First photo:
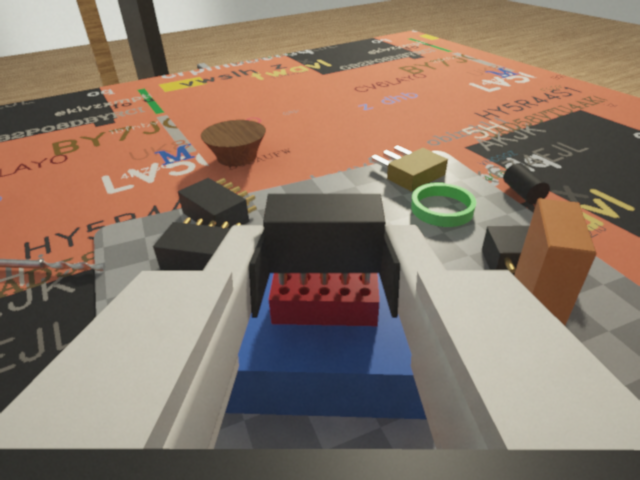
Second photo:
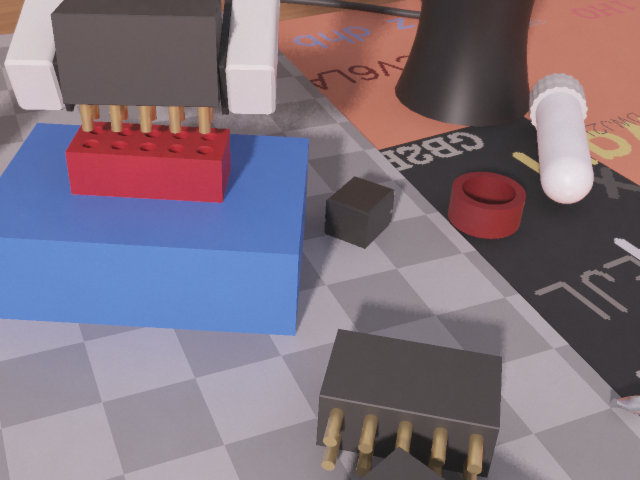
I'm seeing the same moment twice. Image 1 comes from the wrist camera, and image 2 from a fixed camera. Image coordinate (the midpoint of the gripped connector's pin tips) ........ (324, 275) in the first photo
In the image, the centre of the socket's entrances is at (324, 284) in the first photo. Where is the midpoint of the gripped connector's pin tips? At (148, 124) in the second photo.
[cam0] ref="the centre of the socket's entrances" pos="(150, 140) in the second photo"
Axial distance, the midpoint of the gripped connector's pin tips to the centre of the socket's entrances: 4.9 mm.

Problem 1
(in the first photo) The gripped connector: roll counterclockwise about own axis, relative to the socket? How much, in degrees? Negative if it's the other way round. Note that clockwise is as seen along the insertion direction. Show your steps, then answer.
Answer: Across its leading end, its midline runs from (280, 275) to (368, 275)
Matched to the socket, that would run from (280, 273) to (368, 276)
So it's rolled about 2° counterclockwise
Answer: 2
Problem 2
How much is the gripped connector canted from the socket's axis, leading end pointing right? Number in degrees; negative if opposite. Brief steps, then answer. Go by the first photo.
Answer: Leading end at (324, 275)
30 mm back along its center line: (324, 214)
If it were straight, that would be at (322, 211)
The difference has a component of 1.5 px right
At about 2.83 px/mm, that's 1.5 / 2.83 = 0.5 mm
Its tail end leans asin(0.5 / 30) = 1° that way, so its leading end points left
Answer: -1
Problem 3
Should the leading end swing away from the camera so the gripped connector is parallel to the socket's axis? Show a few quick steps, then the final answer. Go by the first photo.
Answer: If it were straight, the gripped connector would be seen about 48° from end-on
It's seen about 45° from end-on
Its tail end leans 48 - 45 = 3° toward the camera, so its leading end points away from the camera
Answer: No
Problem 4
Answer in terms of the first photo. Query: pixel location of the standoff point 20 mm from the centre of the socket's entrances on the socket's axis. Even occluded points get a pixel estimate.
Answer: (323, 244)
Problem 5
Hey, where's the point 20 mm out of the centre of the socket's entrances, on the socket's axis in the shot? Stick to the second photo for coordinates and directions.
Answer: (144, 74)
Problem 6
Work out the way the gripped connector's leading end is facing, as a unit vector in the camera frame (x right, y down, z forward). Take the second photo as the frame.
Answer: [-0.02, 0.85, 0.53]
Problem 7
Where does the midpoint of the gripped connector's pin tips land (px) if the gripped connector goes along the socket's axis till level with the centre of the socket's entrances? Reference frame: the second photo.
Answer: (150, 140)
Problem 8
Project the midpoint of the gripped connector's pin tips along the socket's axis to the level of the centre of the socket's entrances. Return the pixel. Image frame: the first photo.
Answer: (324, 284)
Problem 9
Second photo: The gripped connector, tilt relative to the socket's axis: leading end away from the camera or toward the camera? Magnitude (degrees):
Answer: Toward, 3°
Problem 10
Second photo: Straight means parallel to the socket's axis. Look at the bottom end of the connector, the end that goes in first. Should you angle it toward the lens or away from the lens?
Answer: away
